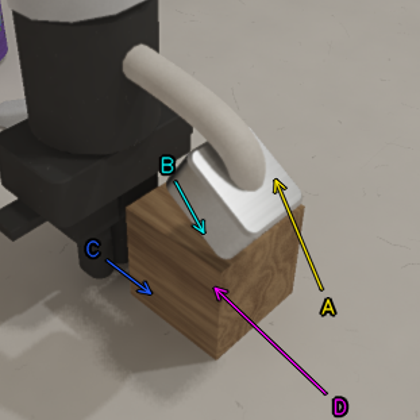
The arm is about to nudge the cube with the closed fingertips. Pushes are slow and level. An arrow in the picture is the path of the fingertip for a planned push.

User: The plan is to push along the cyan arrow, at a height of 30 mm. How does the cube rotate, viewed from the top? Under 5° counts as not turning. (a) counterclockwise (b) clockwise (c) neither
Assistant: c
